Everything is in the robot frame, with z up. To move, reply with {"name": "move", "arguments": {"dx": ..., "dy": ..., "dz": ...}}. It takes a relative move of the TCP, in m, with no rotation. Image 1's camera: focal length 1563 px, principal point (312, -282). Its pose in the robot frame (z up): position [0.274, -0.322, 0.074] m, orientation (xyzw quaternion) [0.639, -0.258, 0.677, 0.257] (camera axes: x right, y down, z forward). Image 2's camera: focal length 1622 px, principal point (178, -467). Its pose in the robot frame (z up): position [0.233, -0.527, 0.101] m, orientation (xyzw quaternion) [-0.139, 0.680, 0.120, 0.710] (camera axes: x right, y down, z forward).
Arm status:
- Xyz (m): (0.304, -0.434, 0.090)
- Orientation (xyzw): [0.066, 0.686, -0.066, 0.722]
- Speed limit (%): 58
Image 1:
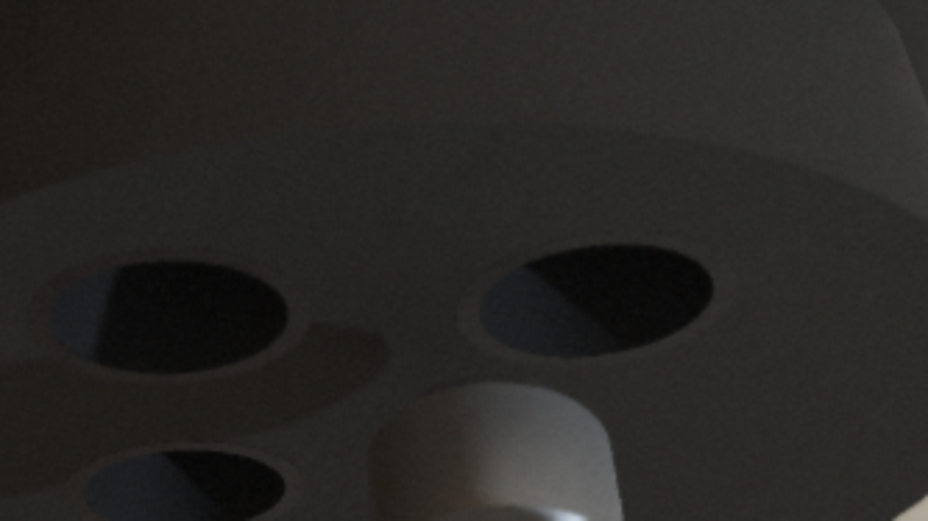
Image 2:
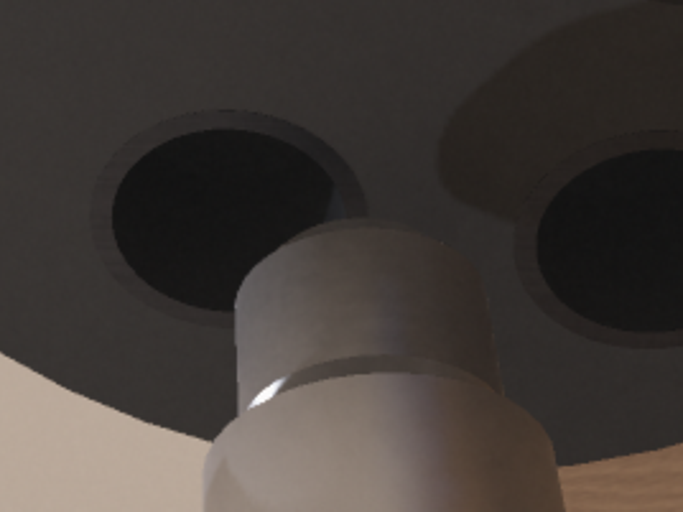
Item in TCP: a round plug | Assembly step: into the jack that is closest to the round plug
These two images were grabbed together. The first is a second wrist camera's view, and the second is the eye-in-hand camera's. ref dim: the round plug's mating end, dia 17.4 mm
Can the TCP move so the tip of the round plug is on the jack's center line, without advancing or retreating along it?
{"name": "move", "arguments": {"dx": 0.000, "dy": 0.003, "dz": 0.009}}
